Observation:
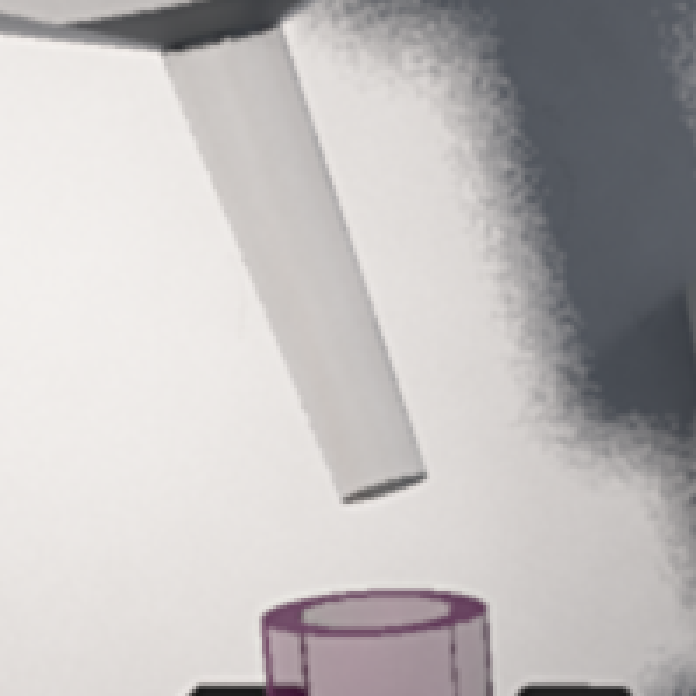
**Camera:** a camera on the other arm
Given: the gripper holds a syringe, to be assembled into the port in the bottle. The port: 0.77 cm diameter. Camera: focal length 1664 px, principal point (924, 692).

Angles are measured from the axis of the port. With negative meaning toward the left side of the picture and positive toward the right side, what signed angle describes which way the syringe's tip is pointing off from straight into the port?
+15°
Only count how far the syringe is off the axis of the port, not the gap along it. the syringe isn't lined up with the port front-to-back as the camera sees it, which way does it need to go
back, away from the camera
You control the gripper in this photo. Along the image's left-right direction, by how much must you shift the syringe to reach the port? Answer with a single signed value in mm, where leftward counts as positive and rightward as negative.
+0.9 mm
